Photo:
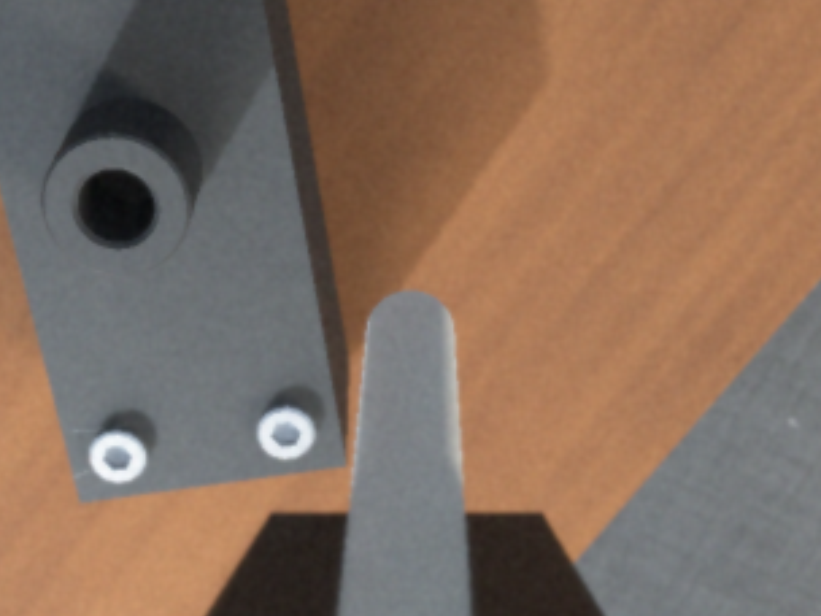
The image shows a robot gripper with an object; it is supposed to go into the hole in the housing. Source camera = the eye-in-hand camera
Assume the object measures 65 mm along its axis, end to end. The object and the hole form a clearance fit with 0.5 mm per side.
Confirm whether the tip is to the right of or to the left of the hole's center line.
right
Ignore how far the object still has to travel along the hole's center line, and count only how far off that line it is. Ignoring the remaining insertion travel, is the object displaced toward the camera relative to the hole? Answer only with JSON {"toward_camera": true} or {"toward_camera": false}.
{"toward_camera": true}
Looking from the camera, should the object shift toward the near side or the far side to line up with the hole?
Far side
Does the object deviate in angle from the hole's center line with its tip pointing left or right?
right
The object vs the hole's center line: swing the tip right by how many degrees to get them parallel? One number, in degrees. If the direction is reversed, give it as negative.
-3
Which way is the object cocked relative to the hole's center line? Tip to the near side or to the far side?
far side
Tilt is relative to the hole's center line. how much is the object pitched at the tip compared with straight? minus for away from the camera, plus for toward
-5°
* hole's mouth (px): (115, 207)
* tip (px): (410, 332)
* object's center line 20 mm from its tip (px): (408, 429)
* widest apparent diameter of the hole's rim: 79 px
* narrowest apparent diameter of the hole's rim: 72 px
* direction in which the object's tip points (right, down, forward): [0.00, -0.36, 0.93]
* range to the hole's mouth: 17.0 cm
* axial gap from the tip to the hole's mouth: 4.2 cm
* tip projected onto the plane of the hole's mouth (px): (401, 158)
